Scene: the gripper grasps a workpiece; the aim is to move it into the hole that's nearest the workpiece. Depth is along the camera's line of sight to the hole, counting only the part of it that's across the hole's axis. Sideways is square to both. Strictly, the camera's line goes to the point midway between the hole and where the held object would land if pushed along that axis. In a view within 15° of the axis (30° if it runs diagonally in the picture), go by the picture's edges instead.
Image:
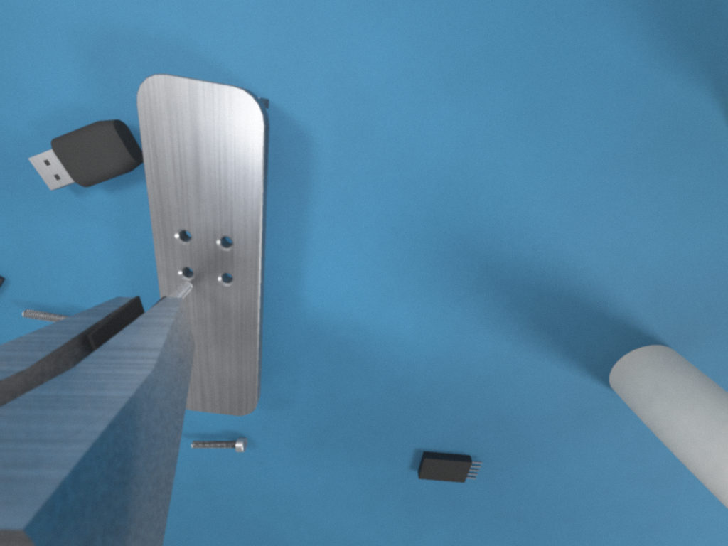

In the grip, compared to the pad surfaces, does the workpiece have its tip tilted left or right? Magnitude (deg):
2° left

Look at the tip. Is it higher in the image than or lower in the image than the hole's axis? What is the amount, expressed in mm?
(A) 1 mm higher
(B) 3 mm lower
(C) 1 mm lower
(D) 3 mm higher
B

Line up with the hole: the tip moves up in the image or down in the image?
up

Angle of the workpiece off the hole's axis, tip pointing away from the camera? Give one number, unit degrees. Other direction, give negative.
1

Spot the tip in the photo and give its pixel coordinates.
[187, 285]

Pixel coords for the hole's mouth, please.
[186, 273]

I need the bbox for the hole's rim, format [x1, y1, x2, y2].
[180, 268, 192, 278]

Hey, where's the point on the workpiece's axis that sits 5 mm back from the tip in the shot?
[180, 292]

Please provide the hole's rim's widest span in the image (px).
13

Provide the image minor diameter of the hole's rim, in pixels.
10

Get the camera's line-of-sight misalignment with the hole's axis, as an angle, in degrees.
38

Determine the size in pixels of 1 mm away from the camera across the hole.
2.3

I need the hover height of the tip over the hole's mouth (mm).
2

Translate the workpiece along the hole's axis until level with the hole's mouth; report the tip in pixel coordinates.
[190, 283]
